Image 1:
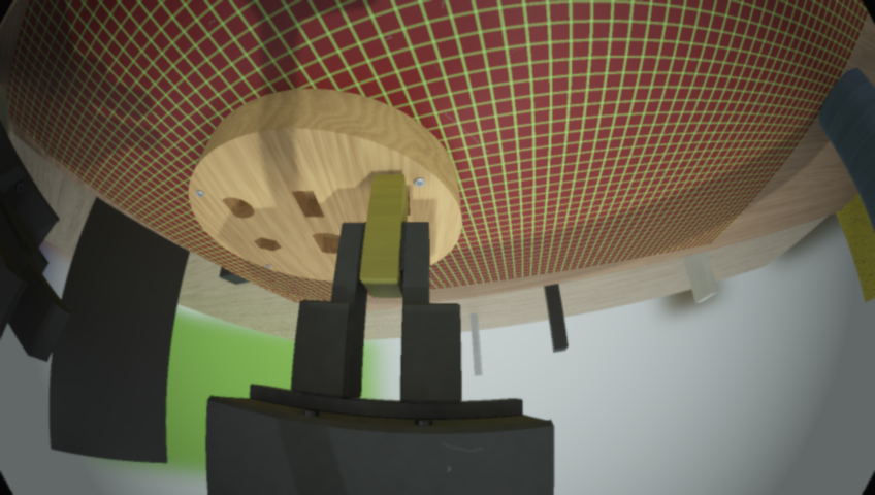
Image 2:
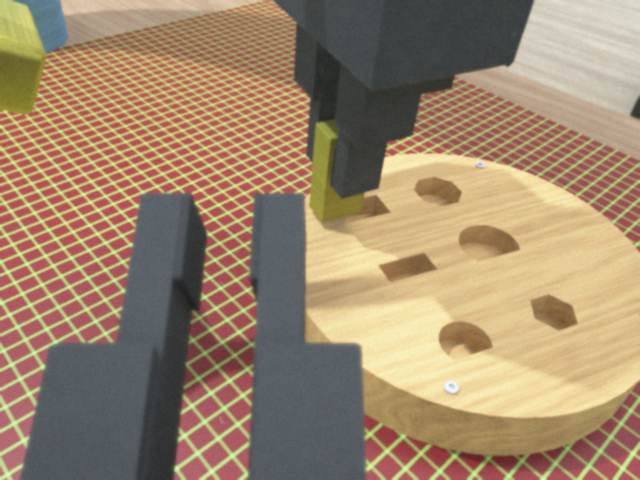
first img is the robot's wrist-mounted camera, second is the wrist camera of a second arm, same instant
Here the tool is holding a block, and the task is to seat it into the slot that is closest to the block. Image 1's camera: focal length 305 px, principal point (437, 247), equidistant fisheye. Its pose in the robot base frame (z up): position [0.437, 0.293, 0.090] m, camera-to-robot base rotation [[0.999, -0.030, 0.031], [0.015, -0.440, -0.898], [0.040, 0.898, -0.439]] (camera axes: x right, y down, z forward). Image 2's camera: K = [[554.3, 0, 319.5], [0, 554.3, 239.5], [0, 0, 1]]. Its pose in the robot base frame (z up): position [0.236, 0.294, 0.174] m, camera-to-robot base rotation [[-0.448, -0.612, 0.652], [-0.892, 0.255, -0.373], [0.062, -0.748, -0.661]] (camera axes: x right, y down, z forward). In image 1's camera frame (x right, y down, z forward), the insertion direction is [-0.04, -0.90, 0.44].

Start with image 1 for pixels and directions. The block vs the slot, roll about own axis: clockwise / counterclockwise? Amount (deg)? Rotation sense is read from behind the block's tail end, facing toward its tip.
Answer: 4° counterclockwise
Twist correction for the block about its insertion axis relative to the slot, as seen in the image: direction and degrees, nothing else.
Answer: clockwise 4°
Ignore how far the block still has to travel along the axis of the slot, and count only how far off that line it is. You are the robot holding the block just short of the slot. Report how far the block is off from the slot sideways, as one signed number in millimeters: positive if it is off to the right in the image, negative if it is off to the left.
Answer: -1 mm
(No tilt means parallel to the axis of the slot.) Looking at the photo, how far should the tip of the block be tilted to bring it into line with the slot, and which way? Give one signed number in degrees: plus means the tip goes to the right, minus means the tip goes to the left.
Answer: -2°
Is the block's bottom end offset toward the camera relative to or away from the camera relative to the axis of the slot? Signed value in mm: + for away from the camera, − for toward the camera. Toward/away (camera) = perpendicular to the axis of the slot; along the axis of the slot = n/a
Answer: -16
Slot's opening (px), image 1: (394, 202)
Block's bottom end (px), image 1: (391, 189)
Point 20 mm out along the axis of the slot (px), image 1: (392, 237)
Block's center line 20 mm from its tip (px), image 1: (388, 227)
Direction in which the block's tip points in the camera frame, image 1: [0.00, -0.90, 0.44]
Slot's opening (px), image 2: (362, 208)
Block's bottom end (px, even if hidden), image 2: (335, 209)
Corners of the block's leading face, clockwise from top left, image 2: (310, 207), (347, 196), (360, 212), (322, 223)
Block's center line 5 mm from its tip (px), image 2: (336, 201)
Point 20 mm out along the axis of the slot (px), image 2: (367, 175)
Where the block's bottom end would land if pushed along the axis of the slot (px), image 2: (334, 214)
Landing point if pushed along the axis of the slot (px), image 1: (392, 183)
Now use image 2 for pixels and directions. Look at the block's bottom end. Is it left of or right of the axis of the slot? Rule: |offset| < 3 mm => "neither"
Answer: Left
